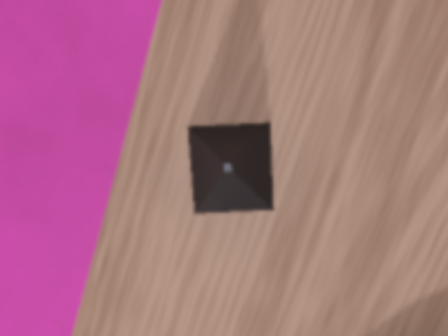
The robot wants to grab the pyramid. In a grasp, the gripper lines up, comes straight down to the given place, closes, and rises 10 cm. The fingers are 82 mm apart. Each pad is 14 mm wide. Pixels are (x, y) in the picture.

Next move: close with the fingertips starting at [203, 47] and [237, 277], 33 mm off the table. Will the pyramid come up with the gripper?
Yes
